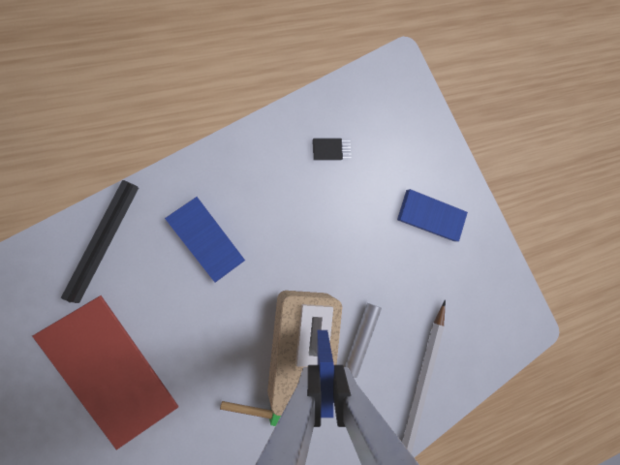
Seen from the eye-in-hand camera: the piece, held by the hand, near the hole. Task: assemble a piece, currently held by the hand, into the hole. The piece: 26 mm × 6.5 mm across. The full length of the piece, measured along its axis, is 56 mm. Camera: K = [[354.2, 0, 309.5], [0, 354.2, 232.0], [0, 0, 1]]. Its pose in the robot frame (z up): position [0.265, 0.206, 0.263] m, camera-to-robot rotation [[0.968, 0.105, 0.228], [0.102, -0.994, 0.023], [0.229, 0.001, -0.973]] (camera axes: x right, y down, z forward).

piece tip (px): (322, 350)
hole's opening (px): (315, 336)
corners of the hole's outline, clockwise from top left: (312, 316), (322, 317), (318, 356), (308, 356)
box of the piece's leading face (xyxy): [317, 329, 327, 371]
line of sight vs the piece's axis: 18.5°
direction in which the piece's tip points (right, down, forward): [0.00, 0.00, 1.00]
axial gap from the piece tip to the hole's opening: 19 mm
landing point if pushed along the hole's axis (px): (314, 341)
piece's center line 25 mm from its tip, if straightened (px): (334, 365)
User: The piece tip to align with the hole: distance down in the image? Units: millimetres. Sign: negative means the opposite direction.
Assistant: -3
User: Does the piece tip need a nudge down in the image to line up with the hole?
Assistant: no
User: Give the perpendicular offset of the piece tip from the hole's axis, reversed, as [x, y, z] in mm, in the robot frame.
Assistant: [0.0, 3.1, 0.0]
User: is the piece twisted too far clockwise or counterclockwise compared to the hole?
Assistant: counterclockwise
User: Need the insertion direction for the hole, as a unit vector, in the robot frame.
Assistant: [0.00, 0.00, -1.00]
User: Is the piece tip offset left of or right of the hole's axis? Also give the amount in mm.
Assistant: 0 mm
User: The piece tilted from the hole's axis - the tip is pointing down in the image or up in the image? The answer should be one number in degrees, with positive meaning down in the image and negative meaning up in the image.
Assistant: 0.1
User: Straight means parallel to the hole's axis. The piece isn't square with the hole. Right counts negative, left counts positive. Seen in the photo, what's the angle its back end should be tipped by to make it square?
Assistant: -13.3°
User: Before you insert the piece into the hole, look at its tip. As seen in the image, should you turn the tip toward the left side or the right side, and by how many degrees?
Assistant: The left side, 13.3 degrees
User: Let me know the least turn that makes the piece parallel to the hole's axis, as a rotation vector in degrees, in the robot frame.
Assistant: [-1, 13, 0]
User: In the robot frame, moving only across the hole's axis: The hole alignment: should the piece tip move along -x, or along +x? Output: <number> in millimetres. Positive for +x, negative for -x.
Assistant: 0
